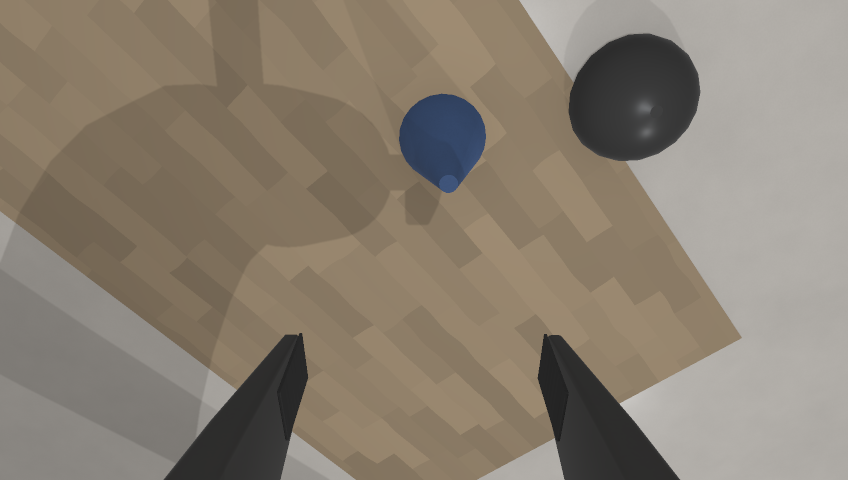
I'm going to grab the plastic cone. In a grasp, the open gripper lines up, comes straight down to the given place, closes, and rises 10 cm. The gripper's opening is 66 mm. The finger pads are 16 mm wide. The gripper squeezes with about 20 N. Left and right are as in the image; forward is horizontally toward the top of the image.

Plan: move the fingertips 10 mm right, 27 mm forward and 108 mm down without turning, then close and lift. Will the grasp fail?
No
